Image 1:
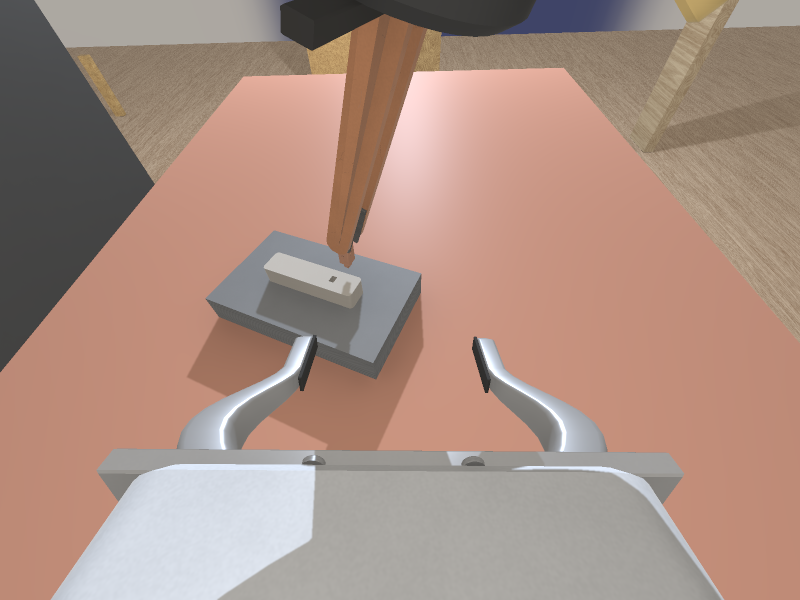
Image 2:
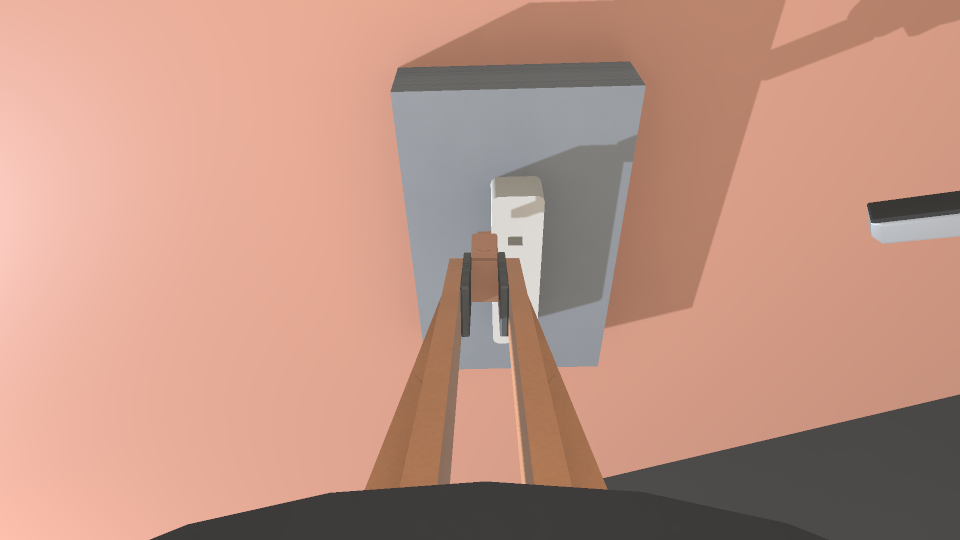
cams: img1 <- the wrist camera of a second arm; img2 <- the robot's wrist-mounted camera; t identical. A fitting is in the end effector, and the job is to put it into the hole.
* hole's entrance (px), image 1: (332, 279)
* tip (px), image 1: (348, 265)
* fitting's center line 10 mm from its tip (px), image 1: (346, 254)
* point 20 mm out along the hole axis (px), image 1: (327, 257)
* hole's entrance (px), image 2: (515, 241)
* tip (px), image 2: (484, 235)
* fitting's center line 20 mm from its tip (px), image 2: (484, 272)
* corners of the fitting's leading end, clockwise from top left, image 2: (477, 231), (491, 231), (491, 239), (477, 239)
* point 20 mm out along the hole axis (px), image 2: (519, 278)
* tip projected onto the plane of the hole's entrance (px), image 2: (484, 225)
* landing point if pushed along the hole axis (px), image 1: (349, 271)
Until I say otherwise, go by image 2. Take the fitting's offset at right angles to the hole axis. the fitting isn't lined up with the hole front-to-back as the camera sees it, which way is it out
forward, toward the camera
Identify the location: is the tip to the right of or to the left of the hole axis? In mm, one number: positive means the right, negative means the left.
-10.5
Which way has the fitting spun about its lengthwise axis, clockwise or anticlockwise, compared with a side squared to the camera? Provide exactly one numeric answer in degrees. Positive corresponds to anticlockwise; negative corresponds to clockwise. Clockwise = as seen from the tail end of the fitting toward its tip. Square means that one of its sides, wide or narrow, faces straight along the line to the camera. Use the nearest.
0.0
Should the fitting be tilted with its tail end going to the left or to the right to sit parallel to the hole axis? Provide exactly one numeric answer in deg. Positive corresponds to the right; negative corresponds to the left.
0.5
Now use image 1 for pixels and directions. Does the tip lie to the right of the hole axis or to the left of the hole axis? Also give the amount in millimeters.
12.1 mm right
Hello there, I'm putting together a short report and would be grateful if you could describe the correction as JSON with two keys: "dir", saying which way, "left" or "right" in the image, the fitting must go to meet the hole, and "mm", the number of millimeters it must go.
{"dir": "left", "mm": 12.1}
